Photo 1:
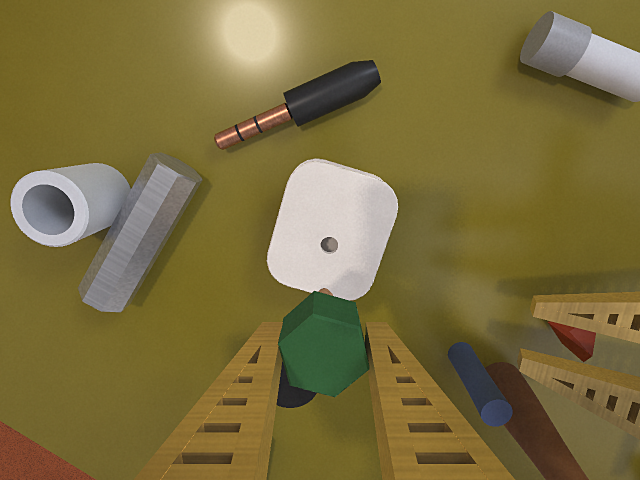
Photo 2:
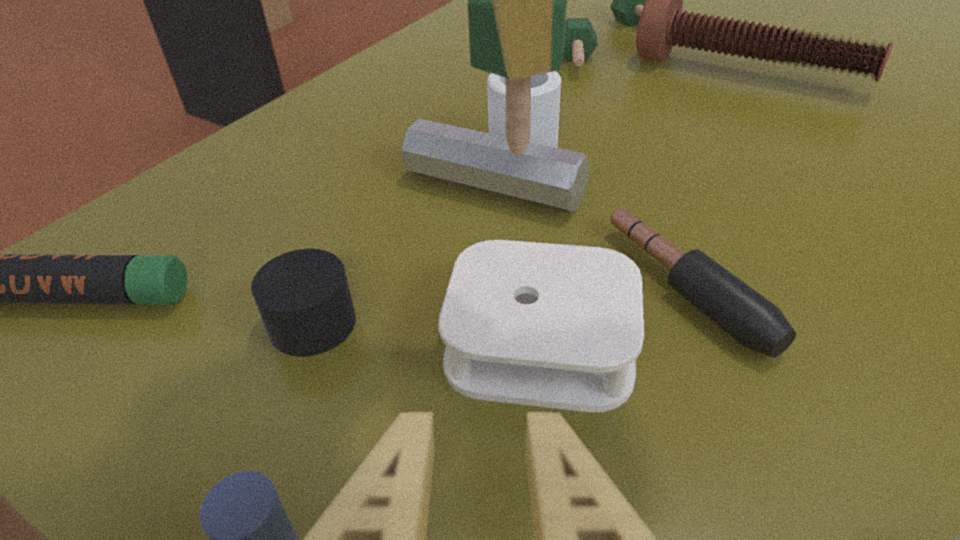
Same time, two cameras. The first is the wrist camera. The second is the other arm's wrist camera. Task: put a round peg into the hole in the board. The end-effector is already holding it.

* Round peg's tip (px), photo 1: (324, 293)
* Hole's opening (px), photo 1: (329, 245)
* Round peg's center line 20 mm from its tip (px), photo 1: (324, 329)
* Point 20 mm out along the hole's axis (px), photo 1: (330, 262)
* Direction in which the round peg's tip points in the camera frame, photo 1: [0.00, -0.24, 0.97]
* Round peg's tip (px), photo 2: (517, 150)
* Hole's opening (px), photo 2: (526, 295)
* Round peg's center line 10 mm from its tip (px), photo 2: (518, 105)
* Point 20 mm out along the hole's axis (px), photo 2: (527, 231)
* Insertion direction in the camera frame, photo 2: [0.04, 0.74, 0.67]
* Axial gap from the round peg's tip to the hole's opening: 40.3 mm
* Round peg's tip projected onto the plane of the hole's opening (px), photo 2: (517, 291)
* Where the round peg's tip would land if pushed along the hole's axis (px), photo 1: (324, 250)
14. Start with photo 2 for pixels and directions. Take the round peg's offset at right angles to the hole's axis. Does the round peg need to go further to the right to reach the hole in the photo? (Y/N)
Y
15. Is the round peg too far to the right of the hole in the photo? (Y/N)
N
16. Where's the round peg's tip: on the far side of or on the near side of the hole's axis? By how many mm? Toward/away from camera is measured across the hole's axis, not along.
1.4 mm to the far side
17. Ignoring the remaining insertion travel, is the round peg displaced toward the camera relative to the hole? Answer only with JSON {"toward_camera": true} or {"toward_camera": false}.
{"toward_camera": false}
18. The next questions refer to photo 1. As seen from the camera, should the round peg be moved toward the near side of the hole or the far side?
near
